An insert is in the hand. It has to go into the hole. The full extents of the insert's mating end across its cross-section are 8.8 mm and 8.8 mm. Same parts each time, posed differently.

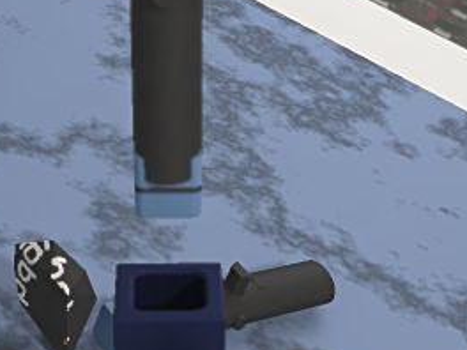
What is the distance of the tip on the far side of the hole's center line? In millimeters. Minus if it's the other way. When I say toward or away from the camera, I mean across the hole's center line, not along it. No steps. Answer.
0.2
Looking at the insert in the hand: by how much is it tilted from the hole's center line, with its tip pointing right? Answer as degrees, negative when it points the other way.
0
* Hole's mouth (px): (169, 289)
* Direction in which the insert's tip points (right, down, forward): [0.01, 0.87, 0.50]

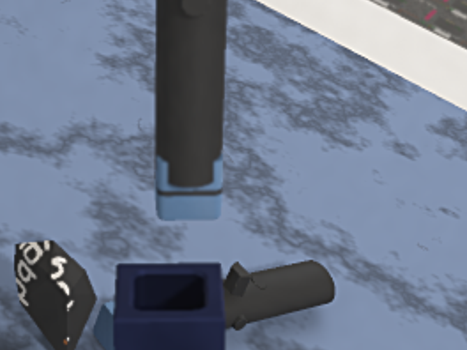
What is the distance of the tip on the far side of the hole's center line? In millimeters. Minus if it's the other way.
3.1
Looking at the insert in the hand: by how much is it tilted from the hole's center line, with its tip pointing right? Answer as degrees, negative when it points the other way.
-1
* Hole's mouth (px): (169, 289)
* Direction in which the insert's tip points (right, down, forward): [-0.01, 0.86, 0.50]

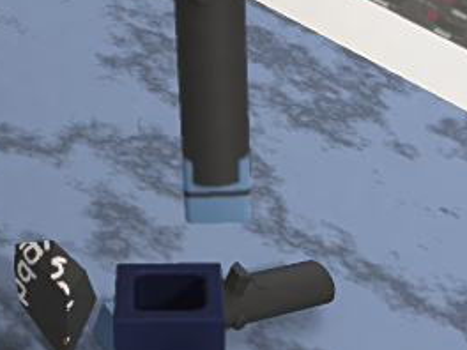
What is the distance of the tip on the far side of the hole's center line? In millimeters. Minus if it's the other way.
0.4
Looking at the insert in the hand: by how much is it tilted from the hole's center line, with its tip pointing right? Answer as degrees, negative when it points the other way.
3
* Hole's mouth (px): (169, 289)
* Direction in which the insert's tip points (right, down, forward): [0.06, 0.92, 0.39]

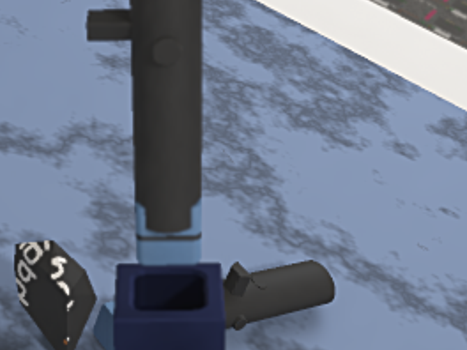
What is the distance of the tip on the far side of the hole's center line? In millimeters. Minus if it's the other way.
0.0
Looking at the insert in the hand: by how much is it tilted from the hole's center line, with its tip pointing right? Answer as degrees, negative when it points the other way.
0
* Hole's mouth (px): (169, 289)
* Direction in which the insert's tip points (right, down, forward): [0.01, 0.87, 0.50]

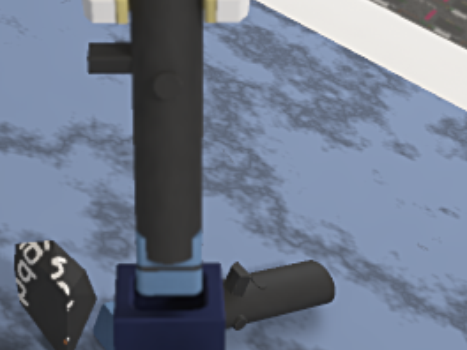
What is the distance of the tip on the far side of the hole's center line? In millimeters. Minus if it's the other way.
-1.6
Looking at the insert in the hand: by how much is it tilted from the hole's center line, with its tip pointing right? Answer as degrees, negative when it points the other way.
0
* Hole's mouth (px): (169, 289)
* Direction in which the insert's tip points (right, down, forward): [0.01, 0.87, 0.50]

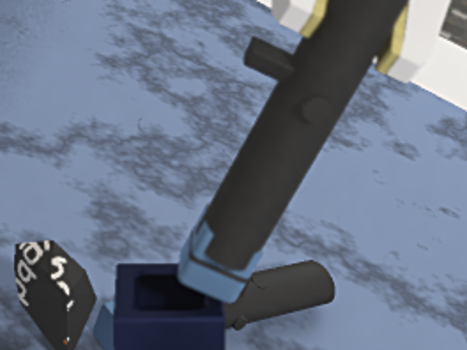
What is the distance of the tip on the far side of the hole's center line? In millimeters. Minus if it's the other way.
-0.1
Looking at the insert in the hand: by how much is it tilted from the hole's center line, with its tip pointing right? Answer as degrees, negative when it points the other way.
-26
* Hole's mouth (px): (169, 289)
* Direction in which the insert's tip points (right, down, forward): [-0.42, 0.78, 0.47]
